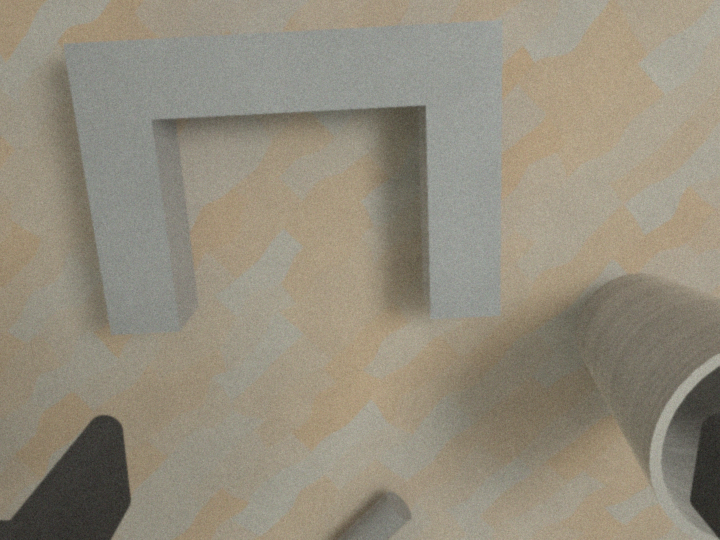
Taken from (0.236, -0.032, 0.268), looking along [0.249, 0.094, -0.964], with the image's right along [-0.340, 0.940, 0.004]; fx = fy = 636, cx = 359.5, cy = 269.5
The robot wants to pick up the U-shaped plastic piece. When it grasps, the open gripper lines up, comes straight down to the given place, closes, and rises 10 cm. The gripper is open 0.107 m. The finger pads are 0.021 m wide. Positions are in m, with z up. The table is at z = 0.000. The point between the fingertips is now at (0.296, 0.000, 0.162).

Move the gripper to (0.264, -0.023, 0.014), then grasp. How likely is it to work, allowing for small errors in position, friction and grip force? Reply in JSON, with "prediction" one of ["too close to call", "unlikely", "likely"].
{"prediction": "too close to call"}

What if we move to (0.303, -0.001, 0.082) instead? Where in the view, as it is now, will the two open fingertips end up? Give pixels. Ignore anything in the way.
(207, 337) and (550, 337)

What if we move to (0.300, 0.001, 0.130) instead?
(173, 402) and (620, 401)

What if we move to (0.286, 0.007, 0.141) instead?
(201, 382) and (691, 380)

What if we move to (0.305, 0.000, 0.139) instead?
(153, 439) and (624, 438)

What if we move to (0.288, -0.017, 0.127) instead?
(116, 330) and (570, 328)

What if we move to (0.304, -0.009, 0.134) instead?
(122, 413) and (579, 411)
